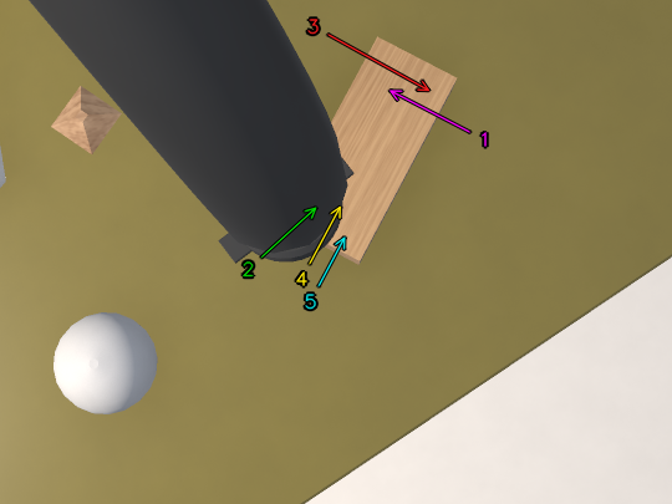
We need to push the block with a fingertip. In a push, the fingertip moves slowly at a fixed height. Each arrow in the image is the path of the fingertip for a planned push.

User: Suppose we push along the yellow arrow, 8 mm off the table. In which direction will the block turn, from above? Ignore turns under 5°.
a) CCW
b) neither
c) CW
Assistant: b
